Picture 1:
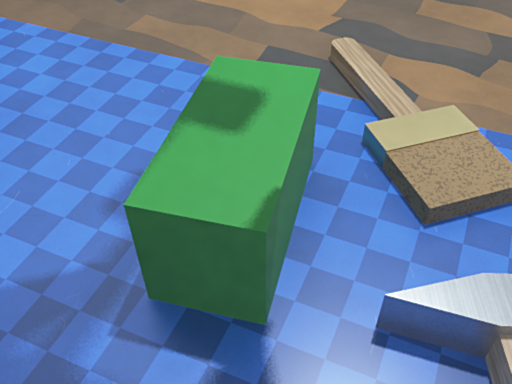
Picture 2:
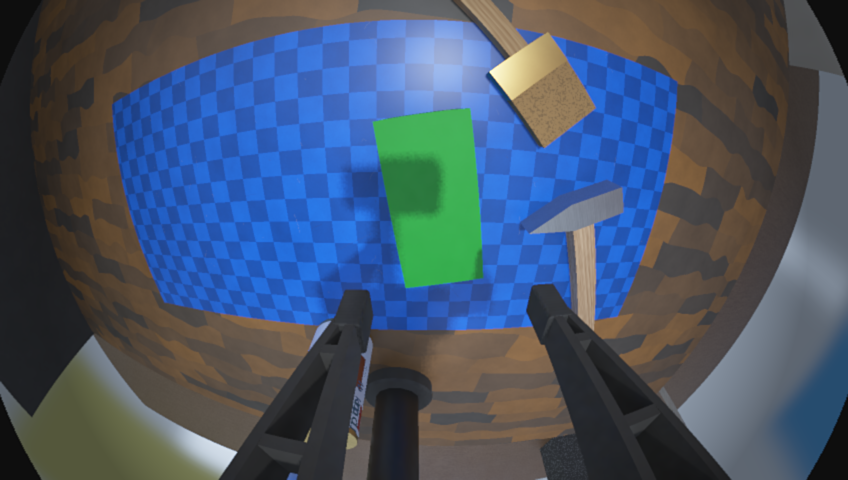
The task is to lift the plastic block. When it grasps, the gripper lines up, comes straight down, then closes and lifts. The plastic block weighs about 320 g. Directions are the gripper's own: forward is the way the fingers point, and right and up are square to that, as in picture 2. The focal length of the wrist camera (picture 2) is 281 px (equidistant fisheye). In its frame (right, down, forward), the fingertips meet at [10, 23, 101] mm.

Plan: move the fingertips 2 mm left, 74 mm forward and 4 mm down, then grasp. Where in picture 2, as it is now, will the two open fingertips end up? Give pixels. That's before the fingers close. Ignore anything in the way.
[387, 229] and [484, 228]

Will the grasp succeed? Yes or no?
No

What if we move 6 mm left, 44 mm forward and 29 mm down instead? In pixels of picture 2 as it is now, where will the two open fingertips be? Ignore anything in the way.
[378, 292] and [483, 290]

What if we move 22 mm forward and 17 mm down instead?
[382, 301] and [507, 298]

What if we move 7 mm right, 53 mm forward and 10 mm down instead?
[400, 256] and [506, 254]

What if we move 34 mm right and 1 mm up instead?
[465, 299] and [601, 288]
